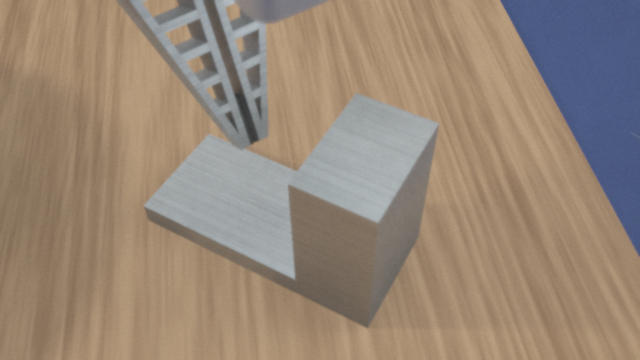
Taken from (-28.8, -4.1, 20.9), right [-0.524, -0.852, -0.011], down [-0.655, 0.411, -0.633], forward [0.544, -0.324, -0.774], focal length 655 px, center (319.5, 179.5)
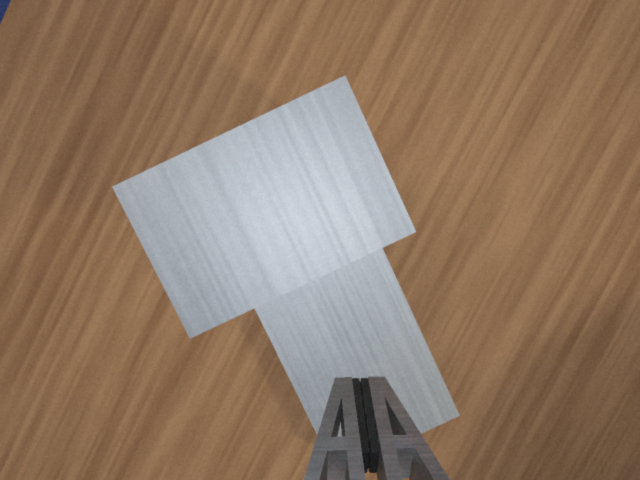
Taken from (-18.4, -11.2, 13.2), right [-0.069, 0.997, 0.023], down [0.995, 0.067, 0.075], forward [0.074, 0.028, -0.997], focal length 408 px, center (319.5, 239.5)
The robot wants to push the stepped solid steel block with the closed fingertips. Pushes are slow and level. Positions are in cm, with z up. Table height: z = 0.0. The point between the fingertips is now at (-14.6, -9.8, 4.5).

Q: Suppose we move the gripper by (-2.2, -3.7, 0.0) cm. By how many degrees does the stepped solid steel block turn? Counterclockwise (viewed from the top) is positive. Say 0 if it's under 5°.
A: -19
